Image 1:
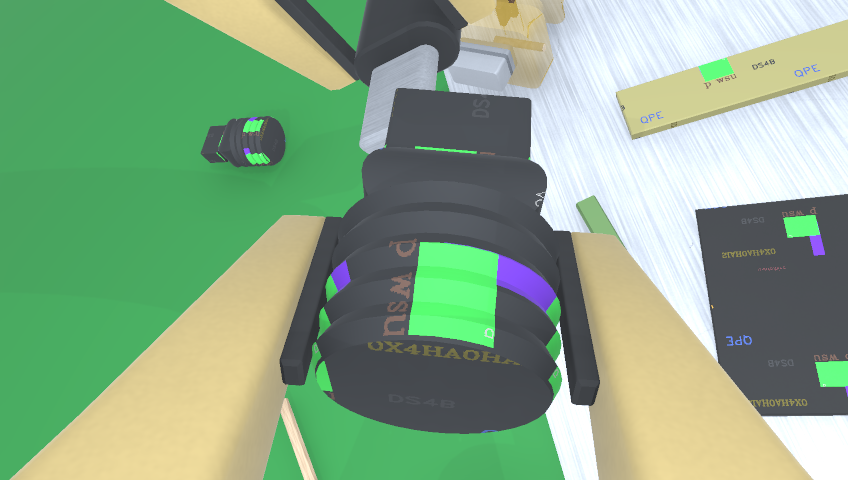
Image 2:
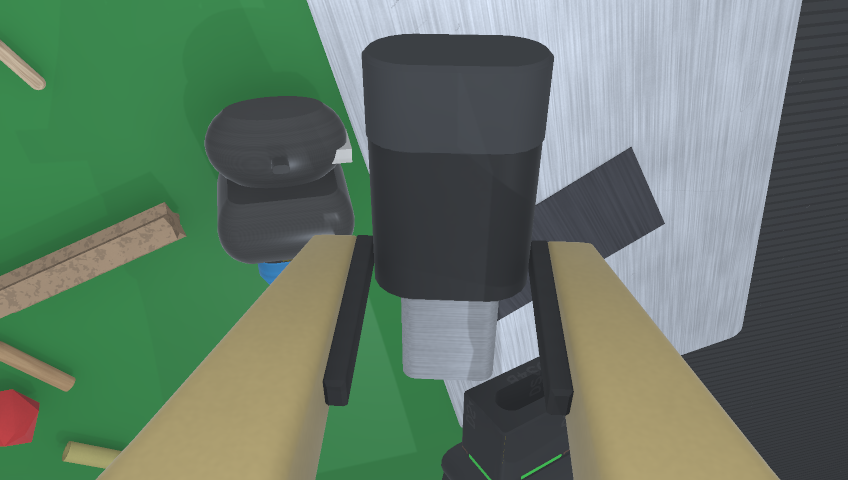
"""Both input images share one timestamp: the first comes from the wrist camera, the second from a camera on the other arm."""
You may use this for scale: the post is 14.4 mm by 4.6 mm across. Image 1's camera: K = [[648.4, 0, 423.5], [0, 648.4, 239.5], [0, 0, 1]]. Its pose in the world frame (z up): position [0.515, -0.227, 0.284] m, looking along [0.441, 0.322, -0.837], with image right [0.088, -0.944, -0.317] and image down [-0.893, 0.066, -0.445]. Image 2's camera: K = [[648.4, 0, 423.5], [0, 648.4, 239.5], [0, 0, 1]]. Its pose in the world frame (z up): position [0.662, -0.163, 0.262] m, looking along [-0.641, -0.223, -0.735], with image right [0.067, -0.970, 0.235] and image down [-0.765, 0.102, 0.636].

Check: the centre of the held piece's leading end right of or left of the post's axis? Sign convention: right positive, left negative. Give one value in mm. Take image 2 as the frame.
14
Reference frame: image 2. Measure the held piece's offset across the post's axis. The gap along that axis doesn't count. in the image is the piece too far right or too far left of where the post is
too far right
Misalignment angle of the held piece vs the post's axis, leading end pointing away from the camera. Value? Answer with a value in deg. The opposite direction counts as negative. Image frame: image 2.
3
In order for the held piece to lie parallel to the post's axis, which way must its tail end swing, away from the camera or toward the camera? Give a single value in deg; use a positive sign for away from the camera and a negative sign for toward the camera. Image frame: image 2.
3
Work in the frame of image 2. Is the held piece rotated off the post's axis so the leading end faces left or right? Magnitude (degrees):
1° left
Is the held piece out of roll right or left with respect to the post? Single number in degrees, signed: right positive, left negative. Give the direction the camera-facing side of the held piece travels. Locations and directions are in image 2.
35
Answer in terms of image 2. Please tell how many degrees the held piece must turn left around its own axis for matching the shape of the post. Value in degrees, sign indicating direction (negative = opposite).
35
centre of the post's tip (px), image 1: (393, 141)
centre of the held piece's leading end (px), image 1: (461, 117)
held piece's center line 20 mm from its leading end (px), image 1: (450, 218)
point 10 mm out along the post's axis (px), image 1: (387, 187)
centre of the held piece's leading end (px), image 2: (534, 387)
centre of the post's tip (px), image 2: (447, 374)
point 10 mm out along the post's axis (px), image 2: (446, 415)
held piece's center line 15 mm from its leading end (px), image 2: (526, 450)
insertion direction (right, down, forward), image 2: [0.00, -0.82, -0.57]
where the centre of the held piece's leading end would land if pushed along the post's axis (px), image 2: (535, 379)
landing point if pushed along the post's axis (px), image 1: (461, 110)
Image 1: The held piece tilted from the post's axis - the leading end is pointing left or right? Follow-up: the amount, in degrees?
2° right
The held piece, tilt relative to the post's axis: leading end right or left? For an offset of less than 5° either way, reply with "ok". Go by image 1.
ok
